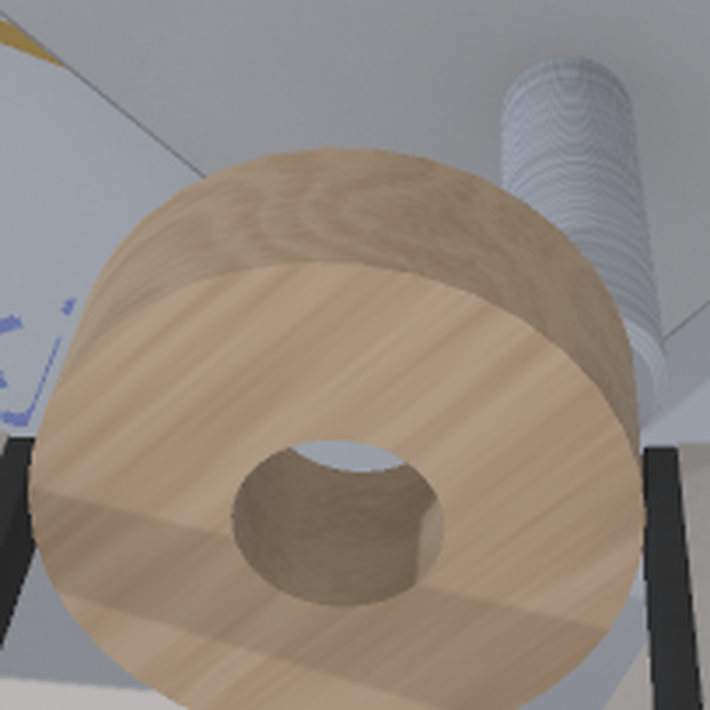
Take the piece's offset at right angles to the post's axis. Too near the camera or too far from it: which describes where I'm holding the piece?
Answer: Too near the camera.
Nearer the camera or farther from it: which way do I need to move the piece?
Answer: Farther from it.
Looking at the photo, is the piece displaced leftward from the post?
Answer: Yes
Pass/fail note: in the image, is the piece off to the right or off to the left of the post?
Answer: Off to the left
